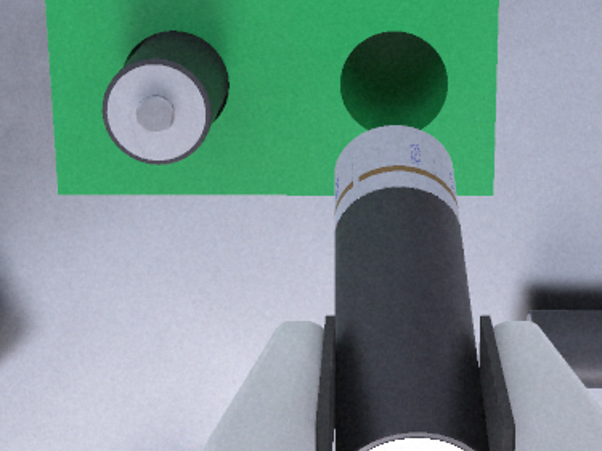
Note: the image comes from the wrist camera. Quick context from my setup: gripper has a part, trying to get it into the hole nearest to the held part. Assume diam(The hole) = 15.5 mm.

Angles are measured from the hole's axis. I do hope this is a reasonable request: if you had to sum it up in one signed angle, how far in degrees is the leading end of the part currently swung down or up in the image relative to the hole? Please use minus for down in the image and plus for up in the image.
+18°
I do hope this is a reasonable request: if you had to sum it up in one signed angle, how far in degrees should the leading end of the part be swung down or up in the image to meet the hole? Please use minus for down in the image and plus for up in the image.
-18°
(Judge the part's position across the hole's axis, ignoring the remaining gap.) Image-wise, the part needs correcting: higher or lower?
Higher
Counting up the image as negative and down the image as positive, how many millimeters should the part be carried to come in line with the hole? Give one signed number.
-4 mm
